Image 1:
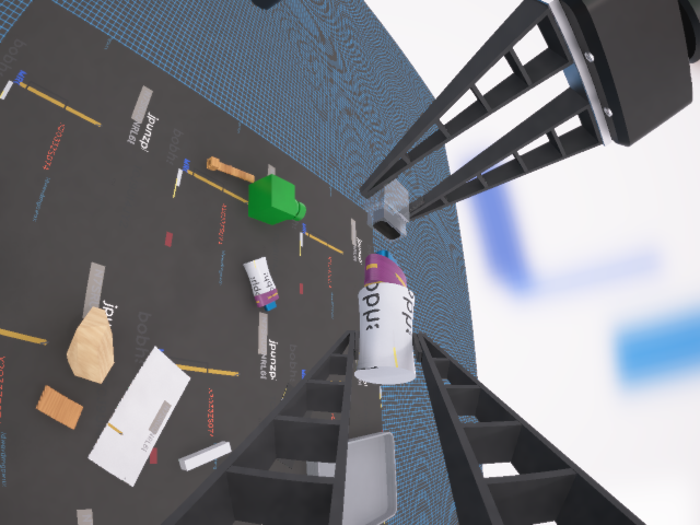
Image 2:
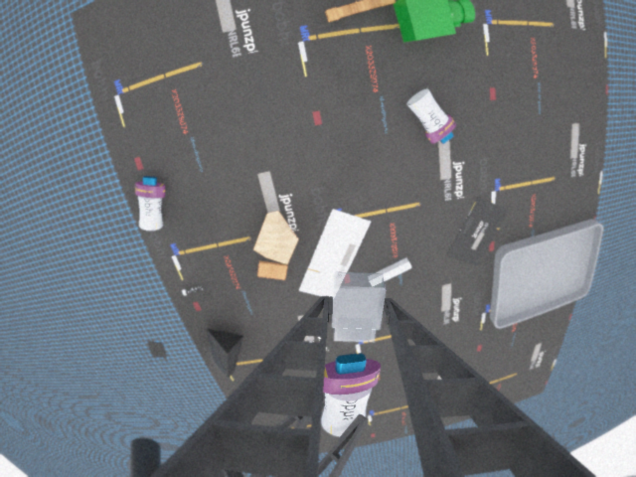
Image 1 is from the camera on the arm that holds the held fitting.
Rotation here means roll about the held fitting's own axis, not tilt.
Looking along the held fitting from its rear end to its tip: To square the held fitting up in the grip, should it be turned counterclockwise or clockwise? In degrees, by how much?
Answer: 28 deg clockwise
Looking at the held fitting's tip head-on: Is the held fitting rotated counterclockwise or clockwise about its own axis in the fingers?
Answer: Clockwise
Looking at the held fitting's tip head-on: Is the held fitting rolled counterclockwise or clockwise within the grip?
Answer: Clockwise
